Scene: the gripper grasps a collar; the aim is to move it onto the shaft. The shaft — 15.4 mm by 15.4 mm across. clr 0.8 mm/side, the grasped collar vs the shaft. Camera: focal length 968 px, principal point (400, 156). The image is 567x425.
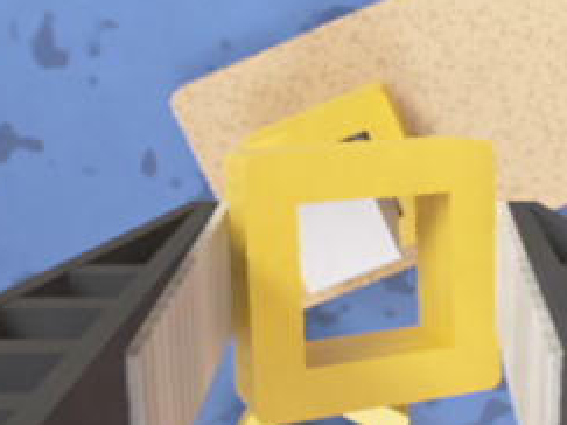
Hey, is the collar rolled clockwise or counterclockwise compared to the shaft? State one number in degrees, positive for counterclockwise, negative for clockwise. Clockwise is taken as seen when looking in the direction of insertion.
-22.8
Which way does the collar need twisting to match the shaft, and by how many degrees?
Counterclockwise, 22.8°
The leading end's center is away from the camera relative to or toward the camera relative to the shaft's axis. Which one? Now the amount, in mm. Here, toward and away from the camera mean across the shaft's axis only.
toward, 10 mm
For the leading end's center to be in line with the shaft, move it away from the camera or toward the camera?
away
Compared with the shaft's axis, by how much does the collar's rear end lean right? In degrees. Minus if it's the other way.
19.0
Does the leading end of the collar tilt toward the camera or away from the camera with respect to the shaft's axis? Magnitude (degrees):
away, 14.4°
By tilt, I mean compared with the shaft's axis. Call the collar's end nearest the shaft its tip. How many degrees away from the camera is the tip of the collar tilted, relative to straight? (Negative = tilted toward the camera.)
14.4°
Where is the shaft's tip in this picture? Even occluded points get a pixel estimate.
(335, 232)
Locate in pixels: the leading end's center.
(348, 262)
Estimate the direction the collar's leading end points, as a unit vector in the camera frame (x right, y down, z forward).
[-0.37, -0.06, 0.93]
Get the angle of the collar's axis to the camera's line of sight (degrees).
21.0°
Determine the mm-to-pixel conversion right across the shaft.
6.5
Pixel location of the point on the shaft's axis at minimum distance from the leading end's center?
(320, 340)
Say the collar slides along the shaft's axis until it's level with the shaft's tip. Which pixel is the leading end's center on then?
(356, 171)
